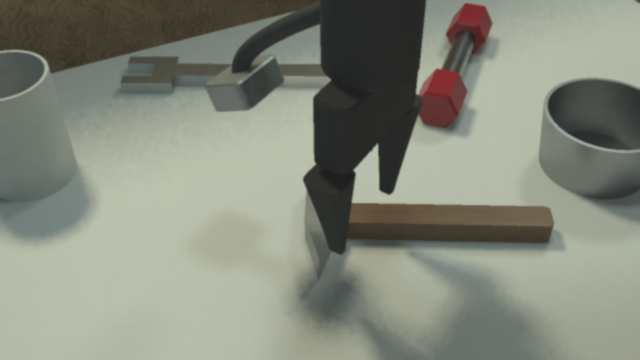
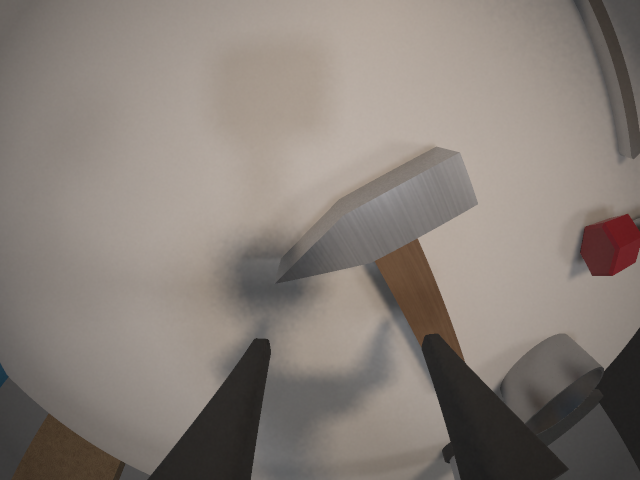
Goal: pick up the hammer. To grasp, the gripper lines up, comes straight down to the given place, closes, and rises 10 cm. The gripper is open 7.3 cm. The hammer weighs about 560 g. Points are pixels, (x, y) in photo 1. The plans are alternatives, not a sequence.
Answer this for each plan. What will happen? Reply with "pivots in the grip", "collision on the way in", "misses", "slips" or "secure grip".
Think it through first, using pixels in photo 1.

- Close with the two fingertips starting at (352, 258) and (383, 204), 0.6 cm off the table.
Way in: clear.
The fingers overlap it by 1.4 cm from their tips.
Width at the pads: 2.8 cm
Once gripped, the pads press on it about 15° from head-on.
Weight: about 560 g
Center of mass: (333, 215), 3.5 cm horizontally from the middle of where it's gripped
That's more twist than the pads can resist.
Answer: pivots in the grip

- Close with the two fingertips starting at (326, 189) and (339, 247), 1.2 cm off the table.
Way in: a finger hits the hammer at (323, 177).
Answer: collision on the way in
